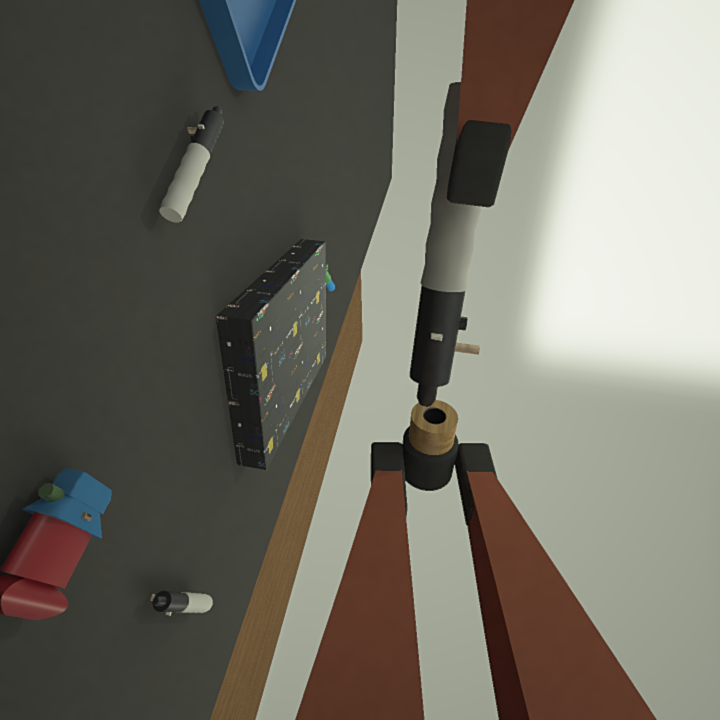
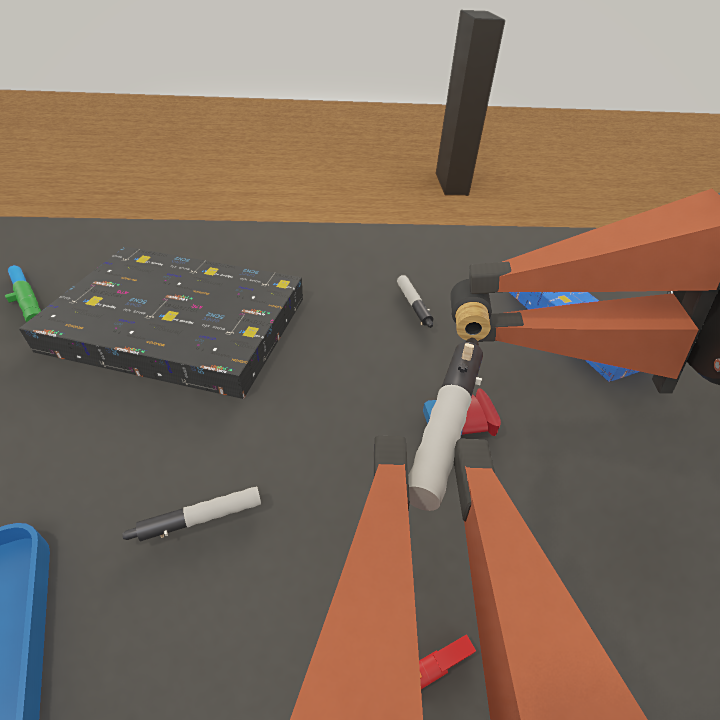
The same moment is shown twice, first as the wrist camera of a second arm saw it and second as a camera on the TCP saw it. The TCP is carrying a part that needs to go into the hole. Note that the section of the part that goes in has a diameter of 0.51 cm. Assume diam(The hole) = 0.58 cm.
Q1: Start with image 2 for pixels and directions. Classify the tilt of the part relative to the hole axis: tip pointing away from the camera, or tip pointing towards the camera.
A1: away

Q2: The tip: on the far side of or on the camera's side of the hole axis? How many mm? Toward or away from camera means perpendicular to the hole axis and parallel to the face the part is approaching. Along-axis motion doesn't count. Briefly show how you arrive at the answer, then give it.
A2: Image 2: tip at (472, 341), hole at (473, 328)
Image 1: tip at (425, 403), hole at (434, 415)
Let g be the gap along the axis, d the offset away from image 2's camera, and s the offset to the right in image 2
s ≈ -0.8 mm
In image 2 it looks 4.7 mm out along the axis: 0.63 g + 0.78 d = 4.7
In image 1 it looks 2.7 mm out along the axis: 0.71 g - 0.23 d - 0.67 s = 2.7
Solving: g = 4.0 mm, d = 2.8 mm
Answer: far side, 2.8 mm

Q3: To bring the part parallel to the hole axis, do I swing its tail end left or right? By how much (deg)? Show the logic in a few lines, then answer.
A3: Tip at (472, 341)
50 mm back along its center line: (441, 437)
If it were straight, that would be at (485, 449)
The difference has a component of 41.8 px left
At about 3.4 px/mm, that's 41.8 / 3.4 = 12.3 mm
Its tail end leans asin(12.3 / 50) = 14° that way, so its tip points right
Answer: right, 14°

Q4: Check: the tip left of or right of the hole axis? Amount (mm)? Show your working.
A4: Tip at (472, 341), hole at (473, 328)
Gap along the axis ≈ 4.0 mm
Pushed straight in, it lands at (472, 334)
Its miss has a component of 2.1 px left
Scale that way ≈ 2.69 px/mm
Offset = 2.1 / 2.69 = 0.8 mm
Answer: left, 0.8 mm
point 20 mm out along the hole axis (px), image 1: (443, 357)
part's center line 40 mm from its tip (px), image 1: (449, 250)
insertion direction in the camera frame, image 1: [-0.01, 0.78, 0.63]
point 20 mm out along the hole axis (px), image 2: (477, 364)
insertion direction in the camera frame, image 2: [0.11, -0.68, 0.73]
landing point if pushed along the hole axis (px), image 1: (423, 414)
